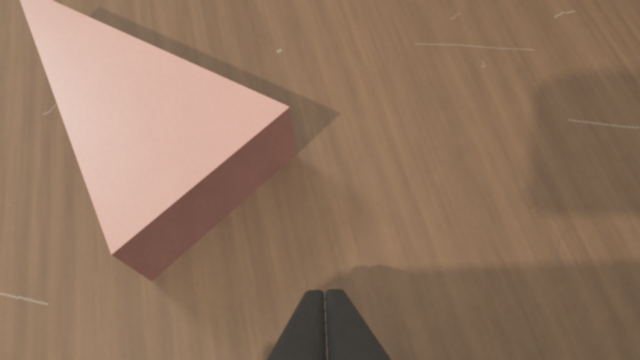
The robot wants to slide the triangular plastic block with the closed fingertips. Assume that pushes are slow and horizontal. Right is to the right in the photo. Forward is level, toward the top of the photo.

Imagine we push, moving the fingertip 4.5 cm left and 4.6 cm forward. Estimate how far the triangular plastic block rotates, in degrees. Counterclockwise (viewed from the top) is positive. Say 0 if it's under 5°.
0
